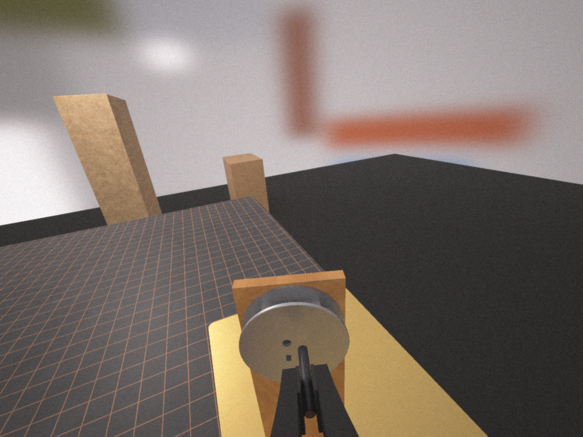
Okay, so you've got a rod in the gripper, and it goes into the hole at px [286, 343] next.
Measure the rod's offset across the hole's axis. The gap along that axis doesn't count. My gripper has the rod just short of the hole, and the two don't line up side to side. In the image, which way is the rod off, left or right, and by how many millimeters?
Right, 8.7 mm
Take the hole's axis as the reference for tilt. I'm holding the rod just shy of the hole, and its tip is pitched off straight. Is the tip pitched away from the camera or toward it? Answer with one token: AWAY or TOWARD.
AWAY
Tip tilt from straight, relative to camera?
5° away from the camera.
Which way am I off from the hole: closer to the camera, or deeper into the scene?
Closer to the camera.
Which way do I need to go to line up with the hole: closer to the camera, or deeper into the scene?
Deeper into the scene.
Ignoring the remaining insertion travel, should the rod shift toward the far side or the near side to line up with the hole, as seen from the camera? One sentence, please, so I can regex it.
It should shift toward the far side.
